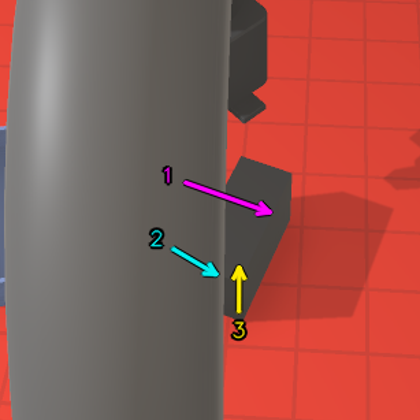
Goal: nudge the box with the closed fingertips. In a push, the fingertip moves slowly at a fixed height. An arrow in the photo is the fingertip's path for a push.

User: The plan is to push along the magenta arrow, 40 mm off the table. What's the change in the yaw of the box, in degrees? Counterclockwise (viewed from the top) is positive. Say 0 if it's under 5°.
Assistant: -53
